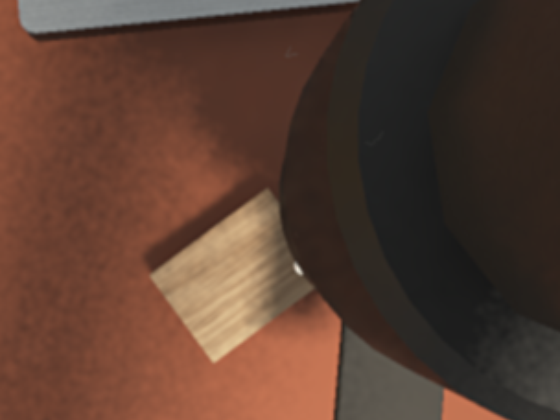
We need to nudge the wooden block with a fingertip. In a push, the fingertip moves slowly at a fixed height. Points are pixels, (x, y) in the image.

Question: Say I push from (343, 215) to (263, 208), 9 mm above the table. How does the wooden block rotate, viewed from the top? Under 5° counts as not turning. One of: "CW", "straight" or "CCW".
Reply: CCW
